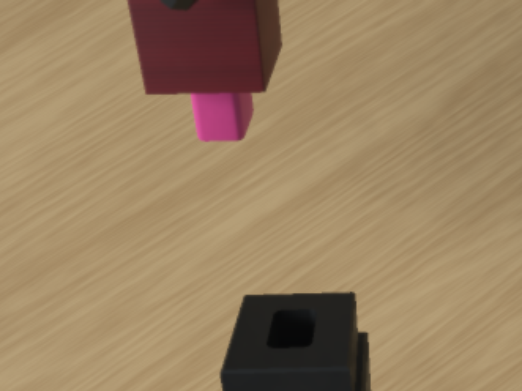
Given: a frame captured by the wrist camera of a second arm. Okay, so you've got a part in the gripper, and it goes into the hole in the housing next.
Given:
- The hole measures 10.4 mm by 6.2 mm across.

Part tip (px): [226, 126]
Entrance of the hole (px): [292, 328]
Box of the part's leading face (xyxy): [198, 112, 253, 141]
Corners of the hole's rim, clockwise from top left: [274, 310], [317, 308], [312, 347], [265, 348]
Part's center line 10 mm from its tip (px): [214, 35]
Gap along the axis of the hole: 28.4 mm
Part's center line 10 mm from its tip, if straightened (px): [214, 34]
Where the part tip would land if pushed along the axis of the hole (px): [256, 336]
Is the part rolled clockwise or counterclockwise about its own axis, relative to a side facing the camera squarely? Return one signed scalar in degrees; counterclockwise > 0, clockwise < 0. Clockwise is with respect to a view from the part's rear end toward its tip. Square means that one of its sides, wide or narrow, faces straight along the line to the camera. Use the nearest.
-12
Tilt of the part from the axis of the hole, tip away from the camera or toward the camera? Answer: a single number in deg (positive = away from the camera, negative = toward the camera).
+4
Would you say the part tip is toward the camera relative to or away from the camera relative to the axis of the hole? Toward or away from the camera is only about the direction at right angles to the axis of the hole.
Toward
